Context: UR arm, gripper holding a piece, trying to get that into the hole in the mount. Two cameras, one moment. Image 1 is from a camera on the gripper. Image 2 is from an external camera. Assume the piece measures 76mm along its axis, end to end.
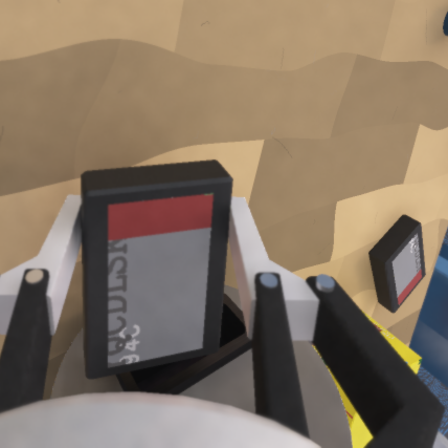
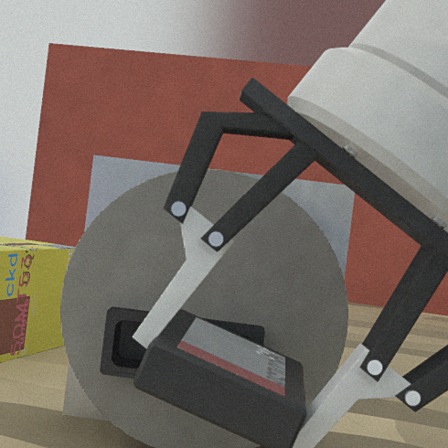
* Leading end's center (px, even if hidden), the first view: [151, 349]
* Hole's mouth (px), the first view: [187, 342]
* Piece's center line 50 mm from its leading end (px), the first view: [155, 238]
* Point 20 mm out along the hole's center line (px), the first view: [189, 305]
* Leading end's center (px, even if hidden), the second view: [232, 354]
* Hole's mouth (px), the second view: [181, 351]
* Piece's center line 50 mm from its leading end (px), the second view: [224, 381]
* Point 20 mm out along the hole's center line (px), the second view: [178, 359]
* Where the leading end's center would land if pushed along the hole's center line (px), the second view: [233, 349]
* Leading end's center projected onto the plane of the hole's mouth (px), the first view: [151, 371]

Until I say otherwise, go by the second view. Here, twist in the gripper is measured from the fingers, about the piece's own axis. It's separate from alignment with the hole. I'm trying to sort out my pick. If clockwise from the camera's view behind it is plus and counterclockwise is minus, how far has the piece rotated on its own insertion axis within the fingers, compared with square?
-15°

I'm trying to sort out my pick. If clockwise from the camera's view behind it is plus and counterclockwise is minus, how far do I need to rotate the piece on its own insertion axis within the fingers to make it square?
15°

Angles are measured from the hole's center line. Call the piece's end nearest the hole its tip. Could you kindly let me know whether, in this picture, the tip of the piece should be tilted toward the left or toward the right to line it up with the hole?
The tip should be tilted toward the left.

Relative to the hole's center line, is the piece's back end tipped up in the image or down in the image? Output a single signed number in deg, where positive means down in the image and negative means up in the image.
1

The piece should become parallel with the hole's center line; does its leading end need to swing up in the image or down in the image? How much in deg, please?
Down, 1°

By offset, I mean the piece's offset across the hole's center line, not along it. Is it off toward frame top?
Yes

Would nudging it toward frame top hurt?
Yes

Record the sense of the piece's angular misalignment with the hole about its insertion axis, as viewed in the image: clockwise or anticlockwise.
clockwise

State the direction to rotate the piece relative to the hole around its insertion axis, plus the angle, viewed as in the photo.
counterclockwise, 17°

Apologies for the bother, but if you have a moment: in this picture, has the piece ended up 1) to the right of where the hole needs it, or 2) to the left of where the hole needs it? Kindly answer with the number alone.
1

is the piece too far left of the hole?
no

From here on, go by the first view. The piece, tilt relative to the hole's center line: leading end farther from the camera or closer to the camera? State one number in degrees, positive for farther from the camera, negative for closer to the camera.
-2

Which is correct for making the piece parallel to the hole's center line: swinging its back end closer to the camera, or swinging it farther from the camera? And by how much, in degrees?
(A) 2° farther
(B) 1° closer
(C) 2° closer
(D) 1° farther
C
